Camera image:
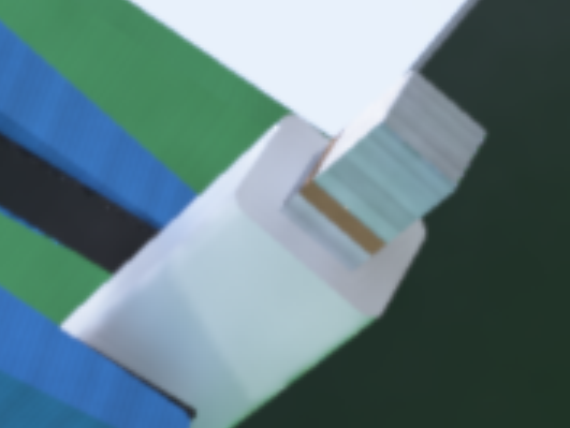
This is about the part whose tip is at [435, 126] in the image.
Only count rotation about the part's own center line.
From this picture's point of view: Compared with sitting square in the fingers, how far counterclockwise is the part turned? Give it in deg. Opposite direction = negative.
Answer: -12
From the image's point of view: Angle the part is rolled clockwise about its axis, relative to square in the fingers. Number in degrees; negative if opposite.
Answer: 12
